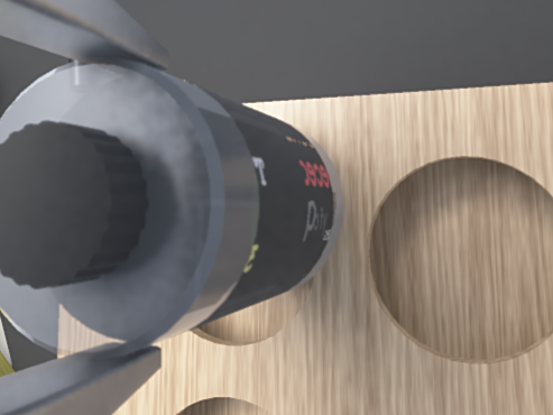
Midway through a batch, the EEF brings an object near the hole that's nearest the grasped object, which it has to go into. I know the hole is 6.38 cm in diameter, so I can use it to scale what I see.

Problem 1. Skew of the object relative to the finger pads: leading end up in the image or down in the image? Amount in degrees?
0°
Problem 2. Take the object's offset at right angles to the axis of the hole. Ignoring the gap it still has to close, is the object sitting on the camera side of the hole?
Yes
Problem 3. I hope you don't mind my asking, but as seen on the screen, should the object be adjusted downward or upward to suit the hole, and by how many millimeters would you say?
Downward, 15.7 mm
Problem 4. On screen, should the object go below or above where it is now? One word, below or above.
below
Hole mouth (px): [230, 253]
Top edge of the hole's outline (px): [224, 164]
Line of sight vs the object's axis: 22°
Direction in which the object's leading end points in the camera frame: [0.33, 0.12, 0.93]
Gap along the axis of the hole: 1.1 mm
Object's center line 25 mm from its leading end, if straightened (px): [229, 205]
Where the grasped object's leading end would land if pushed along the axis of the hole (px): [260, 205]
